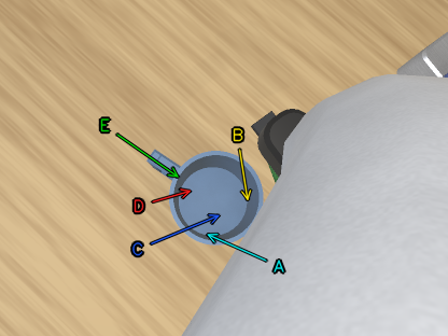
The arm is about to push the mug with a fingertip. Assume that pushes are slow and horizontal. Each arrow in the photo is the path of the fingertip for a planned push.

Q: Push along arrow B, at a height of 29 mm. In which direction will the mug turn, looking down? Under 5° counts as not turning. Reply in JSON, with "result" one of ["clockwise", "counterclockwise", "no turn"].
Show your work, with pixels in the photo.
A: The push goes from [239, 149] to [247, 199].
In the photo, it goes mostly down.
The center of mass is at [208, 196].
The push's line passes right of the center of mass.
Pushing down, right of the center of mass, turns it clockwise.
Answer: {"result": "clockwise"}
